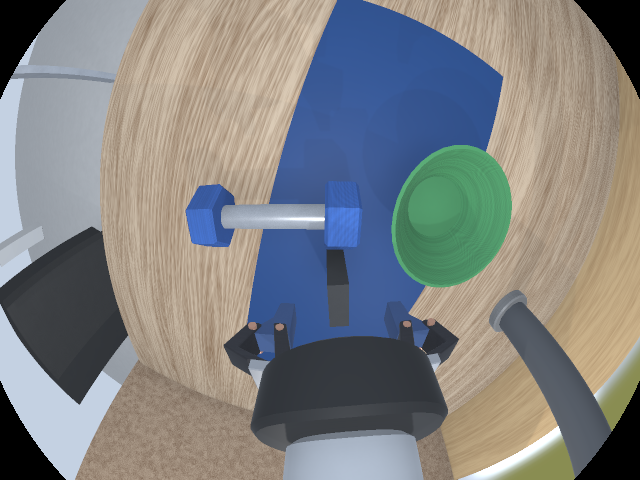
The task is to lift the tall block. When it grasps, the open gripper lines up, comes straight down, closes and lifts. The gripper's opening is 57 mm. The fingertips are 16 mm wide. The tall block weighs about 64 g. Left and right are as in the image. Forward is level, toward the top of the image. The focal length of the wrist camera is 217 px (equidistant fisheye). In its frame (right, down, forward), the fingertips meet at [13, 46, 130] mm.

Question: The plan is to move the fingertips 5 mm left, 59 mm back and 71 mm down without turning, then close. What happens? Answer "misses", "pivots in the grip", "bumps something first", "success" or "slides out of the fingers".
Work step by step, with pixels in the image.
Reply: Open fingertips: [301, 307] and [356, 307]
Their height above the table: 53 mm
Way in: clear.
The fingers overlap it by 30 mm from their tips.
Width at the pads: 21 mm
Once gripped, the pads press on it head-on.
Weight: about 64 g
Center of mass: [336, 280], 23 mm horizontally from the middle of where it's gripped
The pads can hold that.
Answer: success
